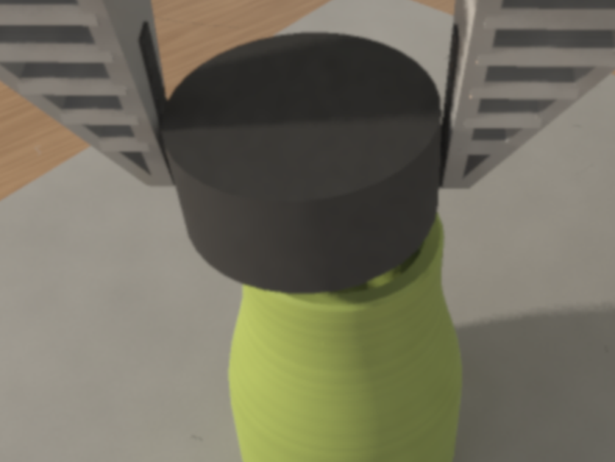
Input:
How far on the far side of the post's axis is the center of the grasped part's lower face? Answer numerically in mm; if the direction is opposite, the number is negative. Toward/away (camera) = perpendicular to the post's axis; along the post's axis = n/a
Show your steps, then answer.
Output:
Bottom at (311, 199), post at (340, 229)
Gap along the axis ≈ 7.9 mm
Pushed straight on, it lands at (313, 232)
Its miss has a component of 1.6 px to the near side
Scale that way ≈ 3.87 px/mm
Offset = 1.6 / 3.87 = 0.4 mm
Final answer: -0.4

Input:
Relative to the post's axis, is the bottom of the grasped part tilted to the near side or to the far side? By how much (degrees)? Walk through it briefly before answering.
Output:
If it were straight, the grasped part would be seen about 49° from end-on
It's seen about 48° from end-on
Its top leans 49 - 48 = 1° to the near side, so its bottom points to the far side
Final answer: 1 deg to the far side

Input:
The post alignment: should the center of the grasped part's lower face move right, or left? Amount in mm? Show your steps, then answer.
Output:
Bottom at (311, 199), post at (340, 229)
Gap along the axis ≈ 7.9 mm
Pushed straight on, it lands at (313, 232)
Its miss has a component of 26.7 px left
Scale that way ≈ 5.61 px/mm
Offset = 26.7 / 5.61 = 4.8 mm
Final answer: 4.8 mm right

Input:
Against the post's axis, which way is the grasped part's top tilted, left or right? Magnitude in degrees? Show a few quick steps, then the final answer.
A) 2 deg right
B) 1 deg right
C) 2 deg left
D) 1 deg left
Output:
Bottom at (311, 199)
10 mm back along its center line: (306, 154)
If it were straight, that would be at (308, 153)
The difference has a component of 2.0 px left
At about 6.13 px/mm, that's 2.0 / 6.13 = 0.3 mm
Its top leans asin(0.3 / 10) = 2° that way, so its bottom points right
Final answer: C

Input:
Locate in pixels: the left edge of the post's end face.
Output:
(240, 235)

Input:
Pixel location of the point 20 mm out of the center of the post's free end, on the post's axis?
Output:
(337, 140)

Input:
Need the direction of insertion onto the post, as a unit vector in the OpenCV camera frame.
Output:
[0.01, 0.73, 0.68]

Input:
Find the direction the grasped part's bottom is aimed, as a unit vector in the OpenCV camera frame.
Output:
[0.04, 0.72, 0.70]

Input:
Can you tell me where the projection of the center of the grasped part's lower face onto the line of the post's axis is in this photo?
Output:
(339, 196)
